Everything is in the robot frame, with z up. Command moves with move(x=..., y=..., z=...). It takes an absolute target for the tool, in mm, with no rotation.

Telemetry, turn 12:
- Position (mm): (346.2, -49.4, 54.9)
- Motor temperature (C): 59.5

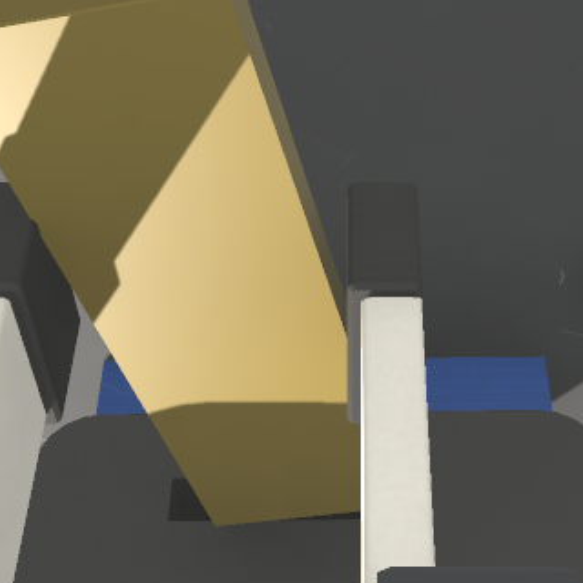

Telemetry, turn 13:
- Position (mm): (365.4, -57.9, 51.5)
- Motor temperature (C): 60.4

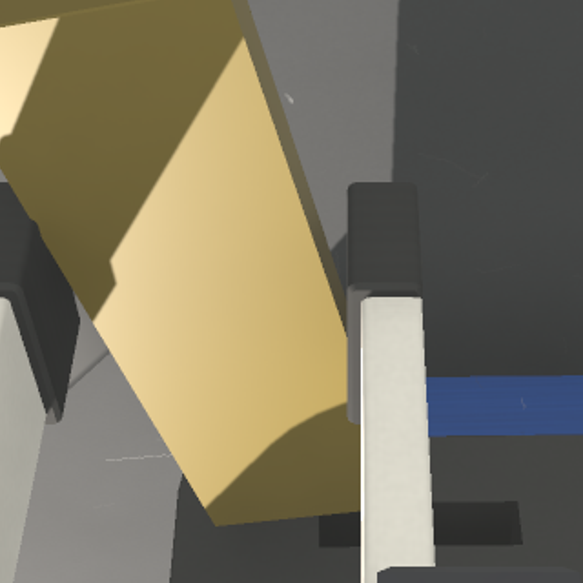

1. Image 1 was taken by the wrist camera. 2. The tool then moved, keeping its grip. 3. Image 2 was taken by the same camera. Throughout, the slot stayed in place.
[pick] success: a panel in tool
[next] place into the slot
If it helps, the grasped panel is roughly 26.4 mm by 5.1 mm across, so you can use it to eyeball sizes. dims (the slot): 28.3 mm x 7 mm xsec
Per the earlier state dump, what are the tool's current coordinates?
(365.4, -57.9, 51.5)
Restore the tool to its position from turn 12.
move(x=346.2, y=-49.4, z=54.9)
